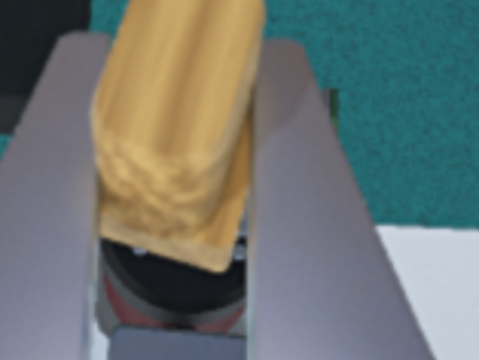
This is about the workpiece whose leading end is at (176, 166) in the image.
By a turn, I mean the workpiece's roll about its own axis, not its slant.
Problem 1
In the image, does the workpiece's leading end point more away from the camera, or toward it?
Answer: Away
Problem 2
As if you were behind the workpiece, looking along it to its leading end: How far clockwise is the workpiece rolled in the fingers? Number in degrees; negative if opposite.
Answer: 15.4
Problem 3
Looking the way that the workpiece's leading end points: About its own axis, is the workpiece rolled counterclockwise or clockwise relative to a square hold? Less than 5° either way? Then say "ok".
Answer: Clockwise
